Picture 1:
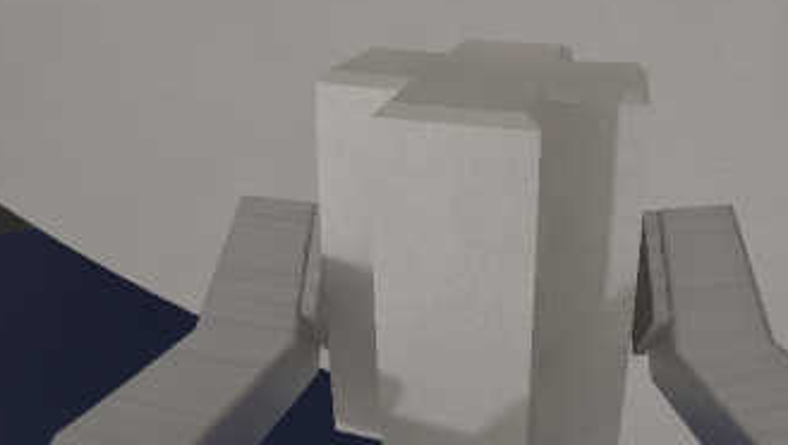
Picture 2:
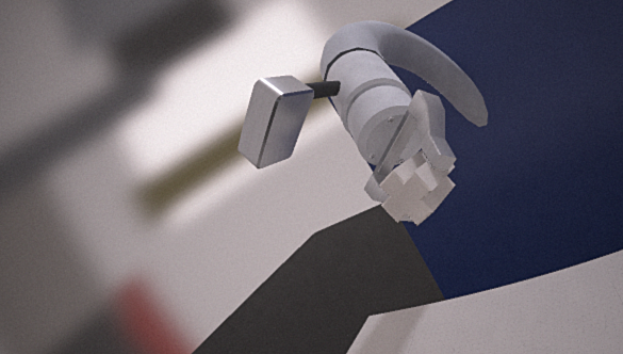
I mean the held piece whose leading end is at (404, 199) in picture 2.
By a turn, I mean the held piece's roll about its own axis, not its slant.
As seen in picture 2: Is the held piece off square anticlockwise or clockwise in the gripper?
Clockwise
